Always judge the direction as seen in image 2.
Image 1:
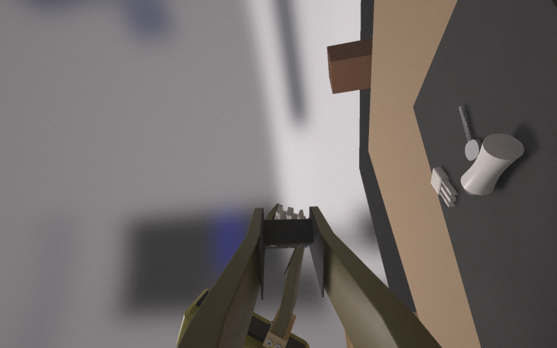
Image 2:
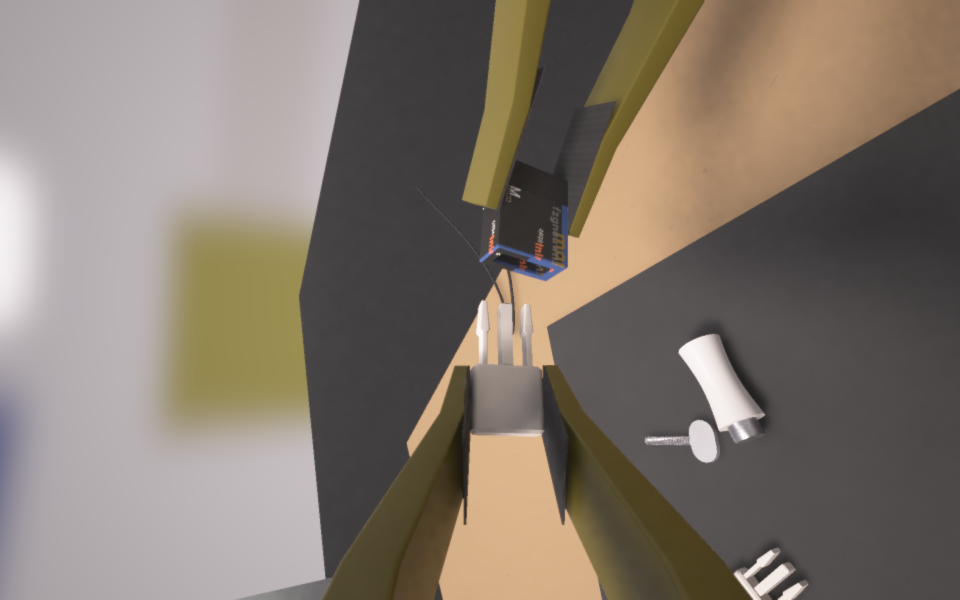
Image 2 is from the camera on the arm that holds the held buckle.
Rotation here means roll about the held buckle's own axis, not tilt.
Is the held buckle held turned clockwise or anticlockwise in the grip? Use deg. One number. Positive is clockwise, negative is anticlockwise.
11
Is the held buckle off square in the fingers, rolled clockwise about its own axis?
yes
